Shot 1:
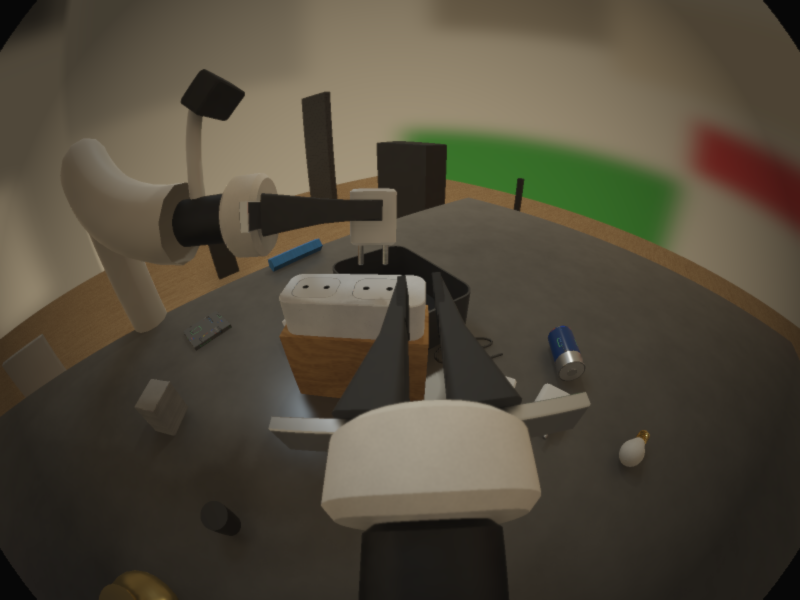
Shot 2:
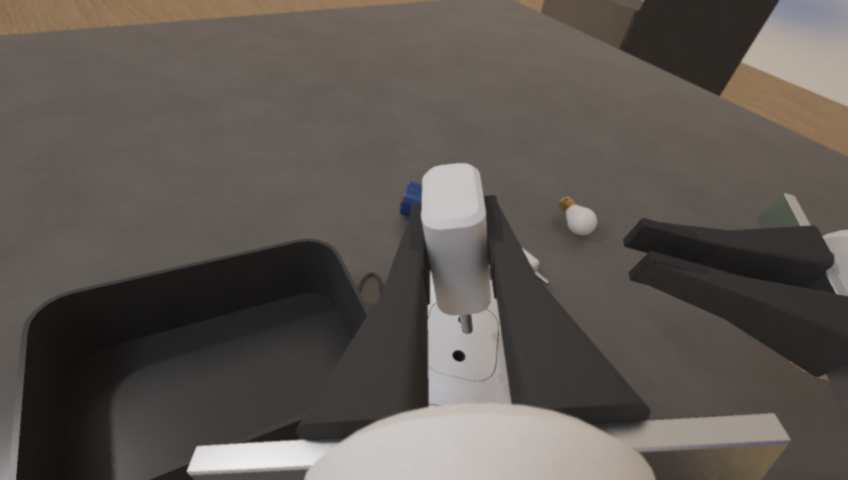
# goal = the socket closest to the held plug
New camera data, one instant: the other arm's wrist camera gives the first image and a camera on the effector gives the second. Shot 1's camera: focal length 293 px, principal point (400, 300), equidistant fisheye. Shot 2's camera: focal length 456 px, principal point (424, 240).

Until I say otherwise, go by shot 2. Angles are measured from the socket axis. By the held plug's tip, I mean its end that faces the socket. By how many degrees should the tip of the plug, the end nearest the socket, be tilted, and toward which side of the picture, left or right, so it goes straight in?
16° to the left
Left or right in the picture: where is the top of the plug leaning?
Left
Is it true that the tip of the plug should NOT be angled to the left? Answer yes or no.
no
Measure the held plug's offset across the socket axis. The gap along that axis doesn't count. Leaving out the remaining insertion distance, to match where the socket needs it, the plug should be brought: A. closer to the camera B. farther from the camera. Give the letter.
B
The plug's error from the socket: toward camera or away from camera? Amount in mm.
Toward camera, 3 mm.
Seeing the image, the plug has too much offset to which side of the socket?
The left
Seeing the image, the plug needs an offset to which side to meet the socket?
The right
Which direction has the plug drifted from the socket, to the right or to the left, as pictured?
It has drifted to the left.
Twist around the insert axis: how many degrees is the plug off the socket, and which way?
10°, counterclockwise
